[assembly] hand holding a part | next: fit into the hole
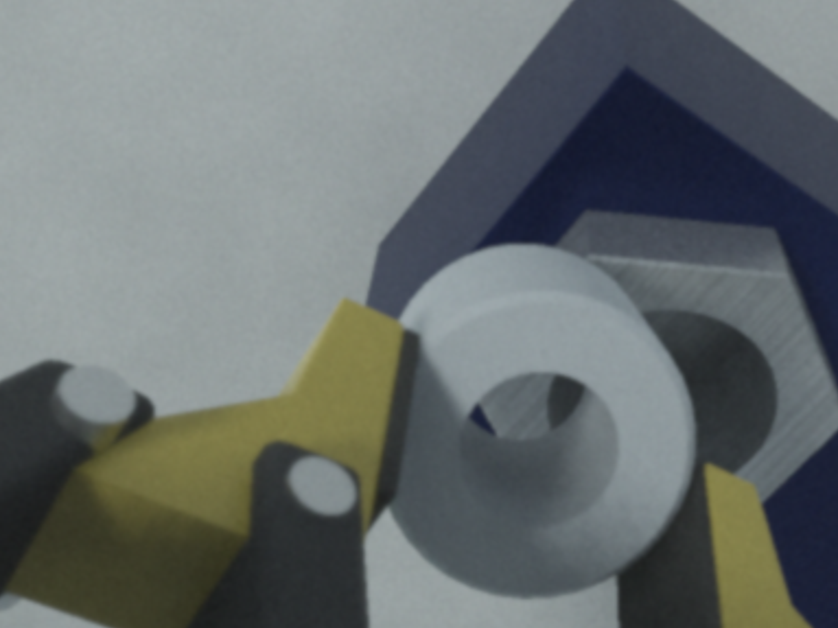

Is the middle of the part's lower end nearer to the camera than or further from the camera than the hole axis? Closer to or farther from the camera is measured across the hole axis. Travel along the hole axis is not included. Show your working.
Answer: Leading end at [520, 375], hole at [662, 407]
Gap along the axis ≈ 14.5 mm
Pushed straight in, it lands at [522, 297]
Its miss has a component of 117.5 px nearer to the camera
Scale that way ≈ 7.3 px/mm
Offset = 117.5 / 7.3 = 16.1 mm
Answer: Nearer

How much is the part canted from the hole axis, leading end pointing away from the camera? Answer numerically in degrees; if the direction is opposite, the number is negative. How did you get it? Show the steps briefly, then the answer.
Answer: If it were straight, the part would be seen about 36° from end-on
It's seen about 15° from end-on
Its tail end leans 36 - 15 = 21° nearer to the camera, so its leading end points further from the camera
Answer: 21

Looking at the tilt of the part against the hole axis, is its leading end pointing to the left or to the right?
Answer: Left
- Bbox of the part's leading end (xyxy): [386, 244, 651, 502]
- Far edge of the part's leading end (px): [533, 501]
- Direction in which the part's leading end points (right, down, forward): [-0.14, -0.13, 0.98]
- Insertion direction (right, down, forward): [-0.05, -0.48, 0.88]
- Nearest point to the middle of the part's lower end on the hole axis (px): [673, 490]
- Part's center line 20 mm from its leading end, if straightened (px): [516, 510]
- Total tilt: 21°
